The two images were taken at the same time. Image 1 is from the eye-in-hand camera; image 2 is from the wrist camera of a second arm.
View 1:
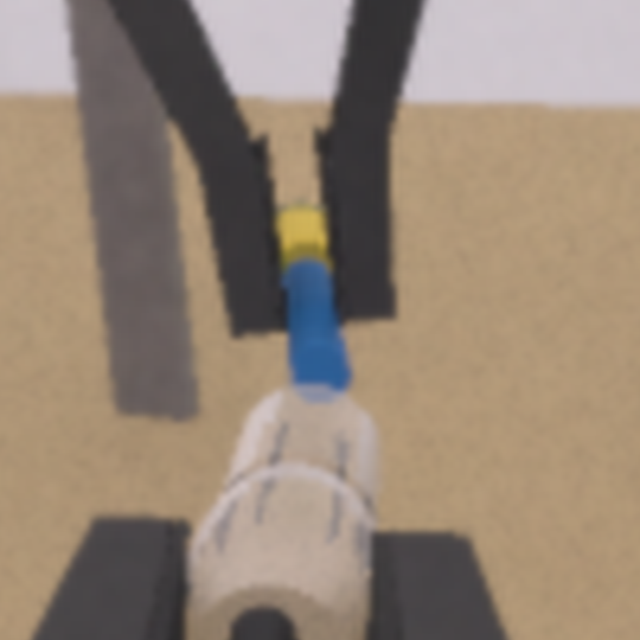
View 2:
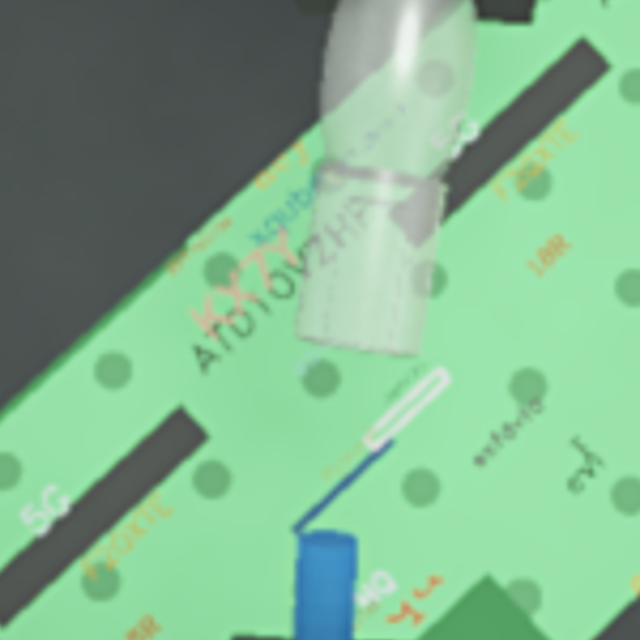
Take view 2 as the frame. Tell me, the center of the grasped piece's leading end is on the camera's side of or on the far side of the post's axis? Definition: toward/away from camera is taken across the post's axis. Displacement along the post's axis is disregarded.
Far side
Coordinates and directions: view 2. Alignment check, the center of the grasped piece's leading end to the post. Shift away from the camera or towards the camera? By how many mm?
Towards, 3 mm
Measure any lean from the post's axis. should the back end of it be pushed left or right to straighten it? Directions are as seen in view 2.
left
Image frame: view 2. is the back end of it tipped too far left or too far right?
right
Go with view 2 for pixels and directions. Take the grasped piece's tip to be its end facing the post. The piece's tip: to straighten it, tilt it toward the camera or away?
Away, by 2°.
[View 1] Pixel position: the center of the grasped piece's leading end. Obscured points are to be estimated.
(310, 452)
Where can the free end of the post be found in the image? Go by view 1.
(320, 374)
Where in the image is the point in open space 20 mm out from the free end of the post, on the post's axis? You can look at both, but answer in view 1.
(326, 415)
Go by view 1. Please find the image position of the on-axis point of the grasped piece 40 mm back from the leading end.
(281, 603)
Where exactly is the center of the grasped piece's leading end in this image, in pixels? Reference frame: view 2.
(356, 346)
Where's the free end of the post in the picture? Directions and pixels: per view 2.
(327, 538)
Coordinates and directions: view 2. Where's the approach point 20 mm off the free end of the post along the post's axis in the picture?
(335, 391)
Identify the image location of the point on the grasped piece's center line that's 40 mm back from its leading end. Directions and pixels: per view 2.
(401, 53)
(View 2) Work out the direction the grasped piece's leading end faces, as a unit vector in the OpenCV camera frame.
[-0.15, 0.99, 0.03]
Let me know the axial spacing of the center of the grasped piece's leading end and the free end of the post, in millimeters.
26 mm
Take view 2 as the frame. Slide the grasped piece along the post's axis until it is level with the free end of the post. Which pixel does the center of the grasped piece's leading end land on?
(346, 533)
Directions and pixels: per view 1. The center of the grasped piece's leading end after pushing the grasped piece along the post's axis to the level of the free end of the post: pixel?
(304, 394)
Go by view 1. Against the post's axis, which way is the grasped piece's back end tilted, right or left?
Left
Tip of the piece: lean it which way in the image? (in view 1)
Left
